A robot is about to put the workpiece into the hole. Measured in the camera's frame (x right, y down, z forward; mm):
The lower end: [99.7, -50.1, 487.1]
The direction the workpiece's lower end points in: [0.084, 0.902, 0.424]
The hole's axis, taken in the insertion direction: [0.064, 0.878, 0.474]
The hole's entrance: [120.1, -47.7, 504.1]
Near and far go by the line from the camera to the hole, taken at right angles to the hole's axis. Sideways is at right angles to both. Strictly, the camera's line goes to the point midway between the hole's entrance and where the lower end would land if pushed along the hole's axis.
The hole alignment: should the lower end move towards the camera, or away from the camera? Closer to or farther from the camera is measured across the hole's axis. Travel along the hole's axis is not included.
away

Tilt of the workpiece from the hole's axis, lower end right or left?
right

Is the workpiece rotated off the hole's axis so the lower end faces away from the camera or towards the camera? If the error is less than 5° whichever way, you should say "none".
none

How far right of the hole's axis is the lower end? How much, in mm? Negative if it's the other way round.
-16.4
